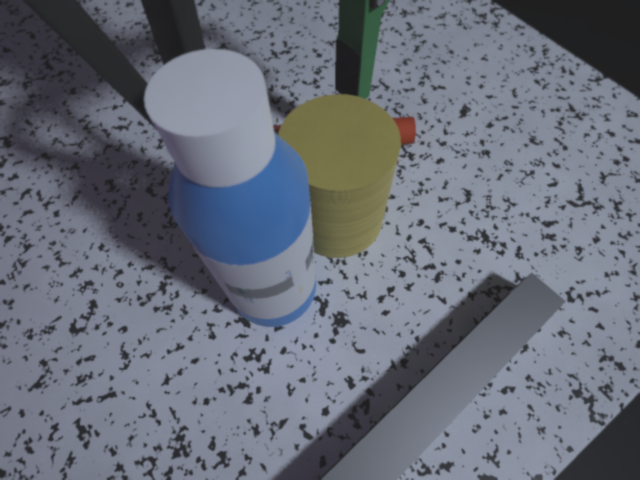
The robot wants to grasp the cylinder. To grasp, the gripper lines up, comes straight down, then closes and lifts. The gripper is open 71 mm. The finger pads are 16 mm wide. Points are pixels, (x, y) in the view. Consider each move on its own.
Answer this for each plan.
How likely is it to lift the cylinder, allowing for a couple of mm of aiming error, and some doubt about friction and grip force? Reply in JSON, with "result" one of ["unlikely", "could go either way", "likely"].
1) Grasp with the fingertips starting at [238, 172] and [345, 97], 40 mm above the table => {"result": "unlikely"}
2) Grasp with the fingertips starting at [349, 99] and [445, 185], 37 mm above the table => {"result": "unlikely"}
